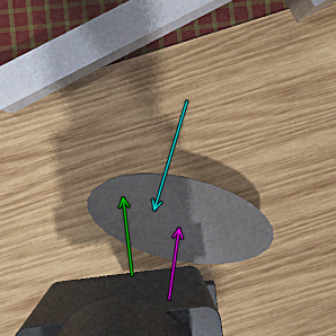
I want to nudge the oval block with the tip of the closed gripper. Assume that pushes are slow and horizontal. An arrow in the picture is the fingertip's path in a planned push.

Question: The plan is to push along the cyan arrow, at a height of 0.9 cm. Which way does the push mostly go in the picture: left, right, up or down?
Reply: down

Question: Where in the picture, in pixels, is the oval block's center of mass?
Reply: (178, 215)

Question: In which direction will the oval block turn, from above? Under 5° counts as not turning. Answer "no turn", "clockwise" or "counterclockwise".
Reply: counterclockwise
